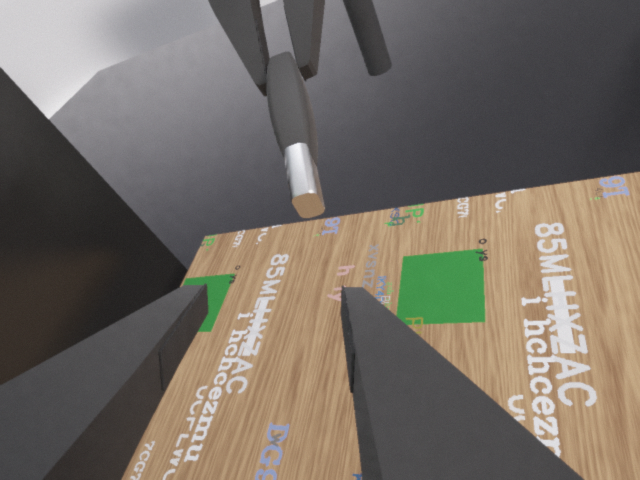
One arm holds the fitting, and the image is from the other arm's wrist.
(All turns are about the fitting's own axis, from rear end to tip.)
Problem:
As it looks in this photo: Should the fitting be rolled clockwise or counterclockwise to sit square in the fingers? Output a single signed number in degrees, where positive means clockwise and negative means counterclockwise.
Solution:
-5
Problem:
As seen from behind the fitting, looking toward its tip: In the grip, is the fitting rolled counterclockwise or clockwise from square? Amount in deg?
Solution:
5° counterclockwise
